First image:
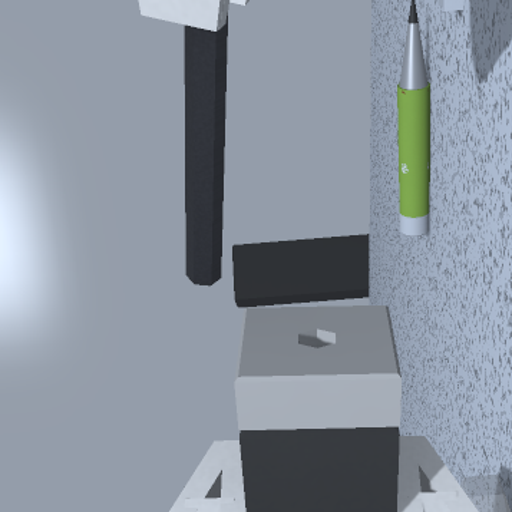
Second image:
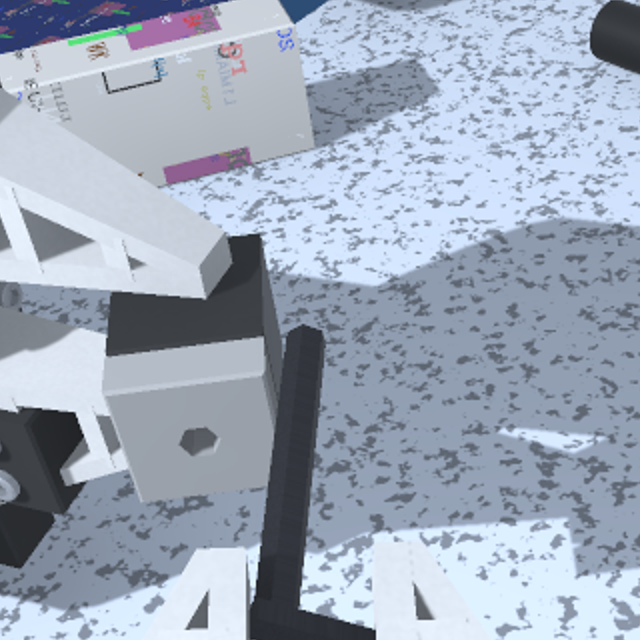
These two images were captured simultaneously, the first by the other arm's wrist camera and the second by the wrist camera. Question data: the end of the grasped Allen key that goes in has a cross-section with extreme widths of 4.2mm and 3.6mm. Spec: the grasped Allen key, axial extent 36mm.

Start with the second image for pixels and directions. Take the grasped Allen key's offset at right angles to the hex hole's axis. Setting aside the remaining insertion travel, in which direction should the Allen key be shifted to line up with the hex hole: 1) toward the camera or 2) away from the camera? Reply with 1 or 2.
2
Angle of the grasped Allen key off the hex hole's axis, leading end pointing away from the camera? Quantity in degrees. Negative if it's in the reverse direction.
-8.2
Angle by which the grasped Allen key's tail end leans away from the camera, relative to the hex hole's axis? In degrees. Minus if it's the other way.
8.2
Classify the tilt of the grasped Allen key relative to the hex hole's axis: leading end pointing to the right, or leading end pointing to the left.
Right
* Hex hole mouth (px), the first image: [317, 338]
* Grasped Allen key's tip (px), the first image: [203, 278]
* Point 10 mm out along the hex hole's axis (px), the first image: [314, 248]
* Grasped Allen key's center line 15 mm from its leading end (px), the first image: [204, 154]
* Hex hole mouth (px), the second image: [199, 442]
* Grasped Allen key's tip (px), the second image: [306, 337]
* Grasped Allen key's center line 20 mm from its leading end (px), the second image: [289, 494]
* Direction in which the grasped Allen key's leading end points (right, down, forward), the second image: [0.05, -0.85, 0.52]
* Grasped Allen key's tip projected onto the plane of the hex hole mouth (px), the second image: [305, 328]
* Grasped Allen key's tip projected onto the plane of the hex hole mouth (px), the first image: [204, 290]
